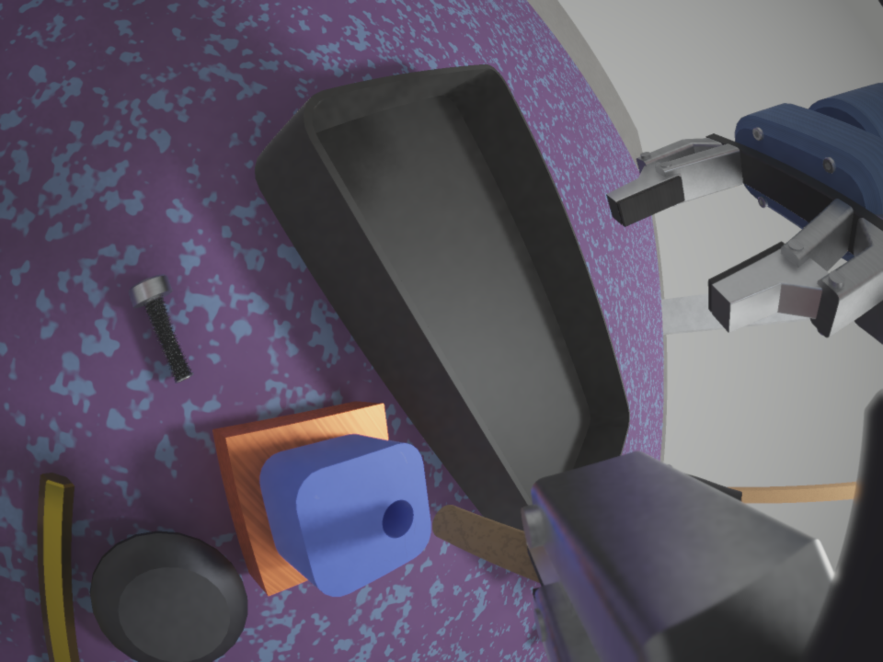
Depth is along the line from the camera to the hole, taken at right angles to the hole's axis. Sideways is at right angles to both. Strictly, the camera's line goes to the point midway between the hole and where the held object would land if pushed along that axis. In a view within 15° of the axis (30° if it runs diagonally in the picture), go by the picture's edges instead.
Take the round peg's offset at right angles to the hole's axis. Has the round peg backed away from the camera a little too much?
Yes

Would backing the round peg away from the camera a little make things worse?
Yes

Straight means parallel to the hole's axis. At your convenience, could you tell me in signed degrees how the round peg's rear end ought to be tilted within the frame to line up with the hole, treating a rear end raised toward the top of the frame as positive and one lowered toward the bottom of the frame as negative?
+5°

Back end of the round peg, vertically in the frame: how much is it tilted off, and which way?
5°, down

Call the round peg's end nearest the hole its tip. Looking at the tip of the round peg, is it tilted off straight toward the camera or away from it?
Away

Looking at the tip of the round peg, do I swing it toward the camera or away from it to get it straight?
Toward

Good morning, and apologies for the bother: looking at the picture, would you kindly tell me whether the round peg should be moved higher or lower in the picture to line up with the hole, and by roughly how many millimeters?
Lower, by 3.5 mm
